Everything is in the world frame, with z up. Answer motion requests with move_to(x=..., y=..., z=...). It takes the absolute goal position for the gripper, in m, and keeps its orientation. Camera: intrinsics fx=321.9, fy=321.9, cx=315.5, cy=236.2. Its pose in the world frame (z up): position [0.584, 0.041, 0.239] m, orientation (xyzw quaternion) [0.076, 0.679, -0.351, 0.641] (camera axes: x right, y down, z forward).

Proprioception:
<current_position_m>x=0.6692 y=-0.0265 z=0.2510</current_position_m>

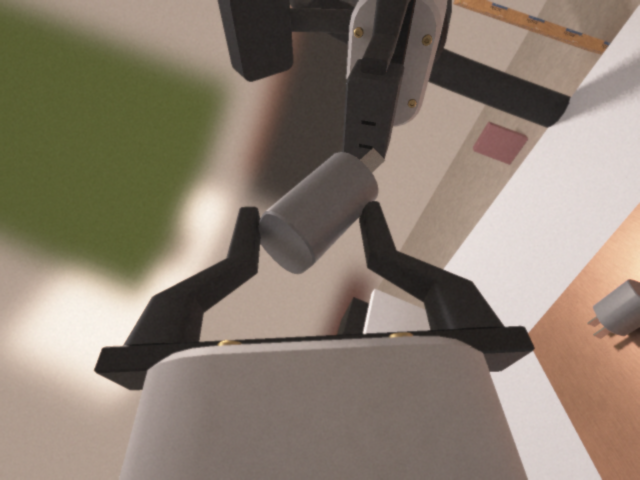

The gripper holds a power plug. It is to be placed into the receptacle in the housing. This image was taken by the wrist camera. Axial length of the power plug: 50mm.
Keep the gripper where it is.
move_to(x=0.6692, y=-0.0265, z=0.2510)

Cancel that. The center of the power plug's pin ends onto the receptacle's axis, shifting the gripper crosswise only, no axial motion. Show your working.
Now at x=0.6692 y=-0.0265 z=0.2510
Move by x=0.0105 y=0.0002 z=0.0053
x: 0.6692 + 0.0105 = 0.6797
y: -0.0265 + 0.0002 = -0.0263
z: 0.2510 + 0.0053 = 0.2563
Answer: move_to(x=0.6797, y=-0.0263, z=0.2563)
